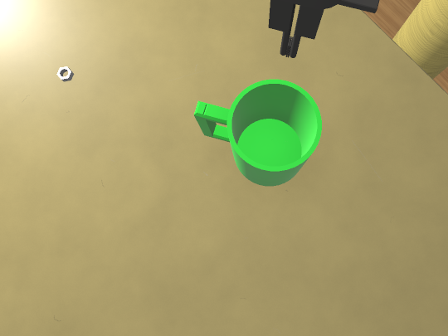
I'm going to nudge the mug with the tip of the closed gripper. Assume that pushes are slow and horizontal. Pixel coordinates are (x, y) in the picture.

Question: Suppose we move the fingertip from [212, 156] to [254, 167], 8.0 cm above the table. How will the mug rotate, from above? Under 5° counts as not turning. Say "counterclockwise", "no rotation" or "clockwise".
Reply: counterclockwise
